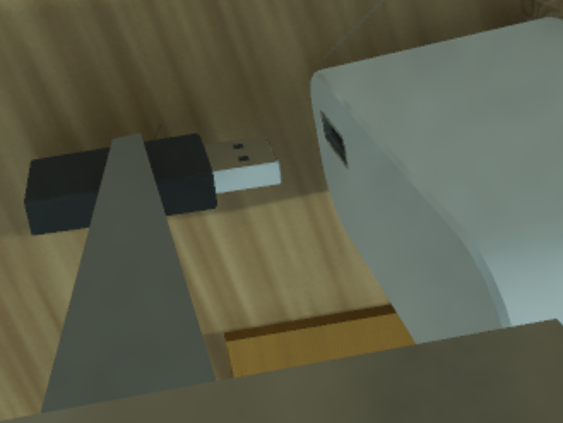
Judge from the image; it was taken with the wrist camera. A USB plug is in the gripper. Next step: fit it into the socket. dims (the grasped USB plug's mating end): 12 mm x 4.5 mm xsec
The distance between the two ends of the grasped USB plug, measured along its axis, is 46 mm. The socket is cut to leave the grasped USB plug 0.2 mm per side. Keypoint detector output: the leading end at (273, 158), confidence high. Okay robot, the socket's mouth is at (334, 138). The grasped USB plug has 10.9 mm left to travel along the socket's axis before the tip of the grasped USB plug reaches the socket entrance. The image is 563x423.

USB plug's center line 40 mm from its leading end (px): (61, 191)
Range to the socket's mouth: 14.7 cm
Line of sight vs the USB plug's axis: 81°
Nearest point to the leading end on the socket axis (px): (273, 151)
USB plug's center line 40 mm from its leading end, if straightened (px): (65, 204)
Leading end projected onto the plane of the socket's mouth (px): (332, 145)
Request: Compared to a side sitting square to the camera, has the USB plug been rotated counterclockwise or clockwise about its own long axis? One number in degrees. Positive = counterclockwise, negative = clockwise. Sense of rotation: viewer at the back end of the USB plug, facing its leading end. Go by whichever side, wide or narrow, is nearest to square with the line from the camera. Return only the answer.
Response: -27
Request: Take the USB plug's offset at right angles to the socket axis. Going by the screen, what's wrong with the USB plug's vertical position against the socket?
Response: It's low
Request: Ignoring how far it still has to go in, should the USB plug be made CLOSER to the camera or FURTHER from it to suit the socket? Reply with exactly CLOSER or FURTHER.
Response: CLOSER
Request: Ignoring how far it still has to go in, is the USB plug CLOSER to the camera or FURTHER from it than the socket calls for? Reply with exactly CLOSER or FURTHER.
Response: FURTHER
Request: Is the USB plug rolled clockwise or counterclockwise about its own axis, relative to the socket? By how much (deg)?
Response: 0°
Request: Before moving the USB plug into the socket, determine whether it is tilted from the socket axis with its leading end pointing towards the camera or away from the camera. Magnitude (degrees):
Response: Away, 2°
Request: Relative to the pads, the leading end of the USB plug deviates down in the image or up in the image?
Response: Down
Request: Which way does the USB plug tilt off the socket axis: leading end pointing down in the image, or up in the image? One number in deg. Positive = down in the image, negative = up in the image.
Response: +4
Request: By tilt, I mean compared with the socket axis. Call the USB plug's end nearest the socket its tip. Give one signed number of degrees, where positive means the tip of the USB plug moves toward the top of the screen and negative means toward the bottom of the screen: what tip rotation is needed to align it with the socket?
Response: 4
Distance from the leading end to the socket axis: 3.0 mm
